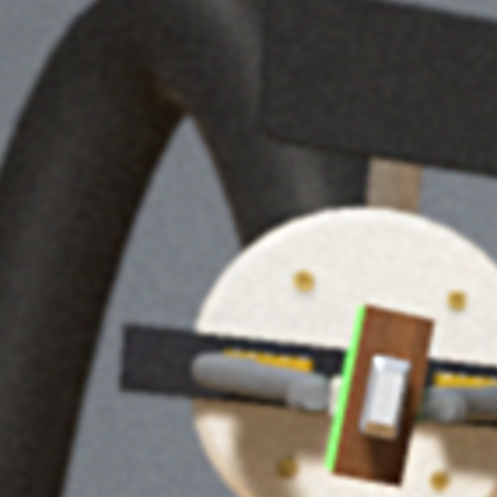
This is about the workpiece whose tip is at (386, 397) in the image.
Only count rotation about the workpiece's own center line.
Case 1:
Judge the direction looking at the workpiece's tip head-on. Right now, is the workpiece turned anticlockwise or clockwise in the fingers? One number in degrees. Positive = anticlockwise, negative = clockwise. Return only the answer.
-6
